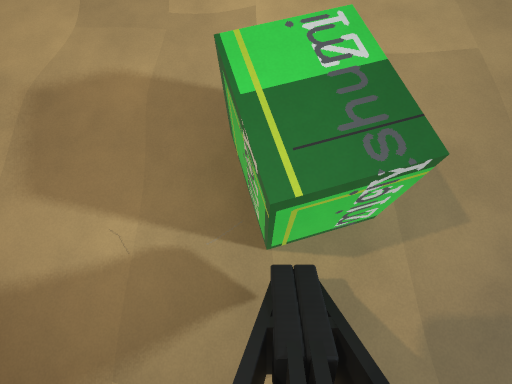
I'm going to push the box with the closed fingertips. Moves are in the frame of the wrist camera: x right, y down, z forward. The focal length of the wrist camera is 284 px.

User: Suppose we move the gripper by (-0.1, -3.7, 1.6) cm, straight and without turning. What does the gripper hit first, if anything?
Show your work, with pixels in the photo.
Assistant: Path of the gripper's tip: (291, 286) to (283, 178)
Height above the table: 1.6 cm to 1.6 cm
After 1.0 cm, a finger hits the box at (271, 234).
Answer: The box

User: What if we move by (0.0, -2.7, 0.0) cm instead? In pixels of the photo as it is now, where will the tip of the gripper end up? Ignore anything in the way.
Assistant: (291, 206)

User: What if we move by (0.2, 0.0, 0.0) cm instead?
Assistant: (298, 286)
